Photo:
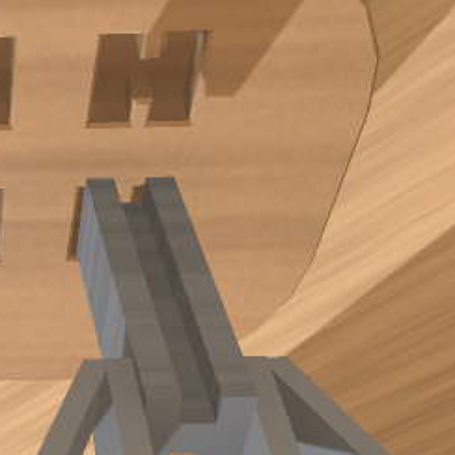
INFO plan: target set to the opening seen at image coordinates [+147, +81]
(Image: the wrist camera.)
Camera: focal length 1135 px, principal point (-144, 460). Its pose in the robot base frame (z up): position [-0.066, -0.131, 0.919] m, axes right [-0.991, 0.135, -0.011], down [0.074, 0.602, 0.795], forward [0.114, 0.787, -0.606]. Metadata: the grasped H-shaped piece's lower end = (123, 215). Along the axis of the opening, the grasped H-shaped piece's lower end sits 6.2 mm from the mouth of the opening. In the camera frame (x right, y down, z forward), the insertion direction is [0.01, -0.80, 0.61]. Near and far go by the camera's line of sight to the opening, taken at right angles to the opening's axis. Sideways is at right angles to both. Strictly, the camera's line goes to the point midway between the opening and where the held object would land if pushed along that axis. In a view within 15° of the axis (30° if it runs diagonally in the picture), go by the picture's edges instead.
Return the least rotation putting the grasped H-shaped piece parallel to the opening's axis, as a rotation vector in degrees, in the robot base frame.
[-9, 2, 0]
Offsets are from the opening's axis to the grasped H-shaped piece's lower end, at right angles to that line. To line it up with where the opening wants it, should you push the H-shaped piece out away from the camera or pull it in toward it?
Pull in
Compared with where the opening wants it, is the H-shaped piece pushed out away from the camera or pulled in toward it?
Pushed out
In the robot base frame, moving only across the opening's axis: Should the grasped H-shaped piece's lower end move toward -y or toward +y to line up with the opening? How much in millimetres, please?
-y, 11.3 mm
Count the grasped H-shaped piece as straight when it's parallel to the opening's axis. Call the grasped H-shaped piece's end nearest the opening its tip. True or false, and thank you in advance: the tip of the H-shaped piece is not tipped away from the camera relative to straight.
False
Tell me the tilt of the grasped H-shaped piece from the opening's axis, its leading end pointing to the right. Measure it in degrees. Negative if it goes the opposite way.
-3
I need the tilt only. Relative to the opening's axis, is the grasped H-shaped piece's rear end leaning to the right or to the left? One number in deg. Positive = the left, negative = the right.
-3
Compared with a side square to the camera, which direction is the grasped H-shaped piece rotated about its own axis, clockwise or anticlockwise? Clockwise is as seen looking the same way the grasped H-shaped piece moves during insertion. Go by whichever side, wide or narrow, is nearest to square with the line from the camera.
Clockwise
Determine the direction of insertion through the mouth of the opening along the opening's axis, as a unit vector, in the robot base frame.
[0.00, 0.00, -1.00]
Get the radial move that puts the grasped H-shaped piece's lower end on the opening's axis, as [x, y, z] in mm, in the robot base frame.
[-2.5, -11.3, 0.0]
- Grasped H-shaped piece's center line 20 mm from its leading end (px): (161, 336)
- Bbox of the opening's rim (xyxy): [90, 34, 209, 125]
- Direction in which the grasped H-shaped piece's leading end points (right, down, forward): [0.00, -0.69, 0.72]
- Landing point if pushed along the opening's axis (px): (116, 176)
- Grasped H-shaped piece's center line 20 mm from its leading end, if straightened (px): (152, 361)
